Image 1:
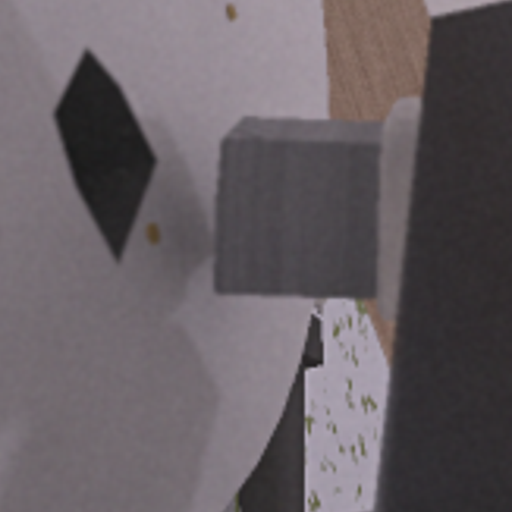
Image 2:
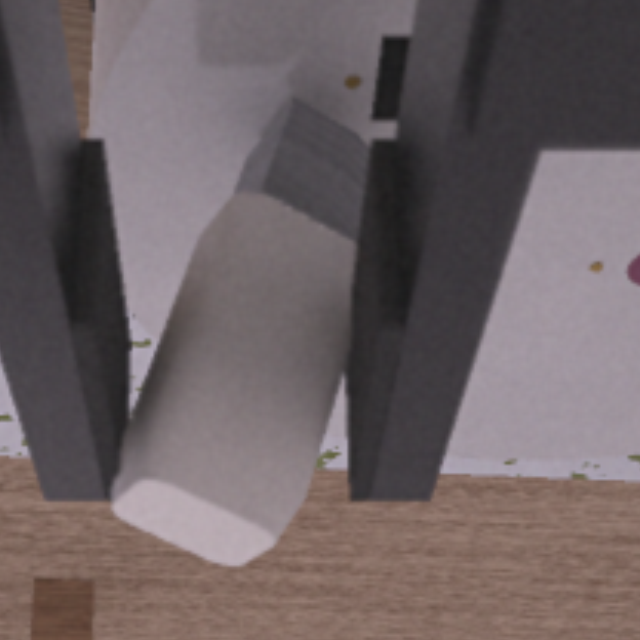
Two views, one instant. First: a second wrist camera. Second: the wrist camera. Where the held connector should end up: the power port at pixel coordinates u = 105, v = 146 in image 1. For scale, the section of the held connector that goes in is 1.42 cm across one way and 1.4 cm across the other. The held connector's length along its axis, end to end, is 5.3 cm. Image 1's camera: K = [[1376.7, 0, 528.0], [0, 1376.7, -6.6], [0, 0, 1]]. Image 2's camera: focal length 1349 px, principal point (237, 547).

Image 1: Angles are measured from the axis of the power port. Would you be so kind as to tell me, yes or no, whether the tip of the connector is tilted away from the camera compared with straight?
No

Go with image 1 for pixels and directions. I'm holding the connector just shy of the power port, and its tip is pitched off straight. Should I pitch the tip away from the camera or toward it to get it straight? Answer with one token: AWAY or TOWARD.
AWAY

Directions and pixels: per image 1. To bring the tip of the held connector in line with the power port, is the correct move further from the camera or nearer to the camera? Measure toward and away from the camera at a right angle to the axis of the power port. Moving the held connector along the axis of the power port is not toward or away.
Nearer

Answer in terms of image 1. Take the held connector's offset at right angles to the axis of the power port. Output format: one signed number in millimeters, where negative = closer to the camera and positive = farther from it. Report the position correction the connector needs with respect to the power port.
-14.2

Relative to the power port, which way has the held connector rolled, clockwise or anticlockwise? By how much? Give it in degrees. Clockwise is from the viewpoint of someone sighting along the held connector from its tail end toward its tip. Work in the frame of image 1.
24.5 degrees clockwise

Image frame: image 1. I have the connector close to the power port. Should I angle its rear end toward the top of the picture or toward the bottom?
Top

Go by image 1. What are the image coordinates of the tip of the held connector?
(230, 199)

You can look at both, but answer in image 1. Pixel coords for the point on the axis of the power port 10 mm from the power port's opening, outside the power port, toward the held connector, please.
(213, 123)

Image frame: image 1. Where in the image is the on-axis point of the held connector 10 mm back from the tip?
(334, 202)

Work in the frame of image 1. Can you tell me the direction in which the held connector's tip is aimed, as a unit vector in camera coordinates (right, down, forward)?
[-1.00, -0.04, -0.01]

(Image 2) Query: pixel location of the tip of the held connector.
(319, 155)

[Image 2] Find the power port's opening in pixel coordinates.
(437, 80)

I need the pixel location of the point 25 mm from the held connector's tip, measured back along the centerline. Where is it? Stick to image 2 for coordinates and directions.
(263, 319)

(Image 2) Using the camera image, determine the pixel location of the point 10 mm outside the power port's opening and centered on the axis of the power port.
(442, 148)

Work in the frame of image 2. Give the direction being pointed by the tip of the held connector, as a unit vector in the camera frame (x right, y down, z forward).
[0.29, -0.88, 0.38]

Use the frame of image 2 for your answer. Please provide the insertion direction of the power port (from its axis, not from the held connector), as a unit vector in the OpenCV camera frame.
[0.00, -0.92, 0.39]

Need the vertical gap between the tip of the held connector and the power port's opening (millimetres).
4.8

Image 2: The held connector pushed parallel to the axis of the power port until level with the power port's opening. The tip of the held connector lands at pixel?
(318, 124)

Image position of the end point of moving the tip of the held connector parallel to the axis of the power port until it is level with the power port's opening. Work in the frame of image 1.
(184, 208)

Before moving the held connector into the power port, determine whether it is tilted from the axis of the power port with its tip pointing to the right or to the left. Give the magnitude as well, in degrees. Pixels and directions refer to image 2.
16.5 degrees right

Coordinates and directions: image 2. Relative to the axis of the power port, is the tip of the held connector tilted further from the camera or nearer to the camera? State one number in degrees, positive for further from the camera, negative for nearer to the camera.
3.1

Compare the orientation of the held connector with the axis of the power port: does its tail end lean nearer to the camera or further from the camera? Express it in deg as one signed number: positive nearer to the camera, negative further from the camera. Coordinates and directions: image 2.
3.1
